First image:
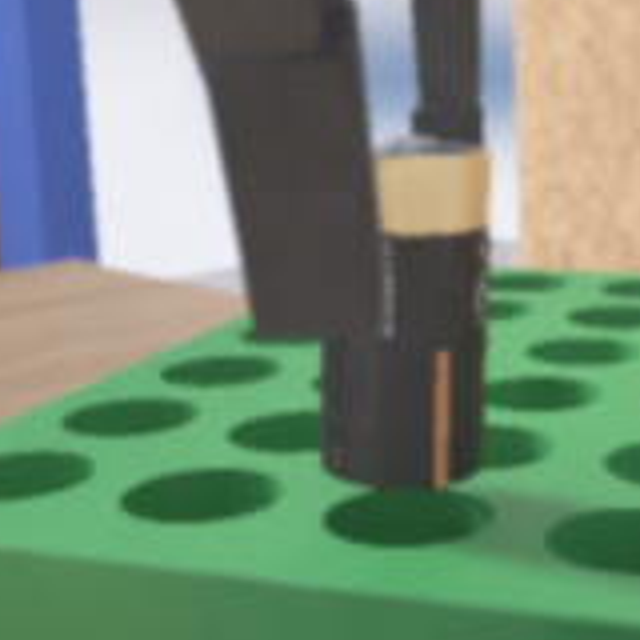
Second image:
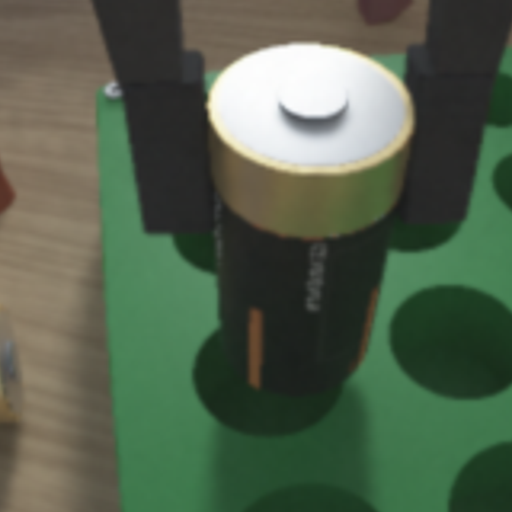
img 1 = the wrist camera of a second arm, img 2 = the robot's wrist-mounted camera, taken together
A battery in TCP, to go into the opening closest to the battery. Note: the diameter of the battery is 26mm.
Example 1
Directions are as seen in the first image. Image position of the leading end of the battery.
x=402, y=464

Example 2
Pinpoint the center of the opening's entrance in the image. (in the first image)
x=408, y=515

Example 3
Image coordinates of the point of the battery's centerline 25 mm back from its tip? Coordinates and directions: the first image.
x=404, y=310

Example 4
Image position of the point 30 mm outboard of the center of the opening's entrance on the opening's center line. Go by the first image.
x=402, y=327

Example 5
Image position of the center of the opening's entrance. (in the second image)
x=268, y=371

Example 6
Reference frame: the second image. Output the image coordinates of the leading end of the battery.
x=294, y=332

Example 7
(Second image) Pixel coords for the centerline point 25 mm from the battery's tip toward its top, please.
x=302, y=235

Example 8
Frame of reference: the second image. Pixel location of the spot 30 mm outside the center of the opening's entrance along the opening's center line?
x=269, y=255

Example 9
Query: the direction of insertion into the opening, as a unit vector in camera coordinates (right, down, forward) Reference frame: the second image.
[0.02, 0.71, 0.71]

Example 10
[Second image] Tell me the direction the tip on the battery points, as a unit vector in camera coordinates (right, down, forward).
[0.01, 0.68, 0.74]

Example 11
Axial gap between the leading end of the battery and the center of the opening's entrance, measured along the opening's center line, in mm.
6.6 mm

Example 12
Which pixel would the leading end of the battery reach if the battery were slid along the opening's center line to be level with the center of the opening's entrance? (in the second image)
x=293, y=354

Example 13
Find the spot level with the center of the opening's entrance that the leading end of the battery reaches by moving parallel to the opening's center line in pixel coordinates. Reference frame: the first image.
x=403, y=503

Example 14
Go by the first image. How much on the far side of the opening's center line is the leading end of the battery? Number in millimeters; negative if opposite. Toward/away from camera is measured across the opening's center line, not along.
+5.7

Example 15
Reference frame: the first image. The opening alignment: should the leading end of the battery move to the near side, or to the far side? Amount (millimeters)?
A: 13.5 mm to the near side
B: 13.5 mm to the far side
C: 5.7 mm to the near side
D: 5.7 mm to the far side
C

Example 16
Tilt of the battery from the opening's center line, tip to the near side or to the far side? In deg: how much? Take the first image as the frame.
far side, 0.5°

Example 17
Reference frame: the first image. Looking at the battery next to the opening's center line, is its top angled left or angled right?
right
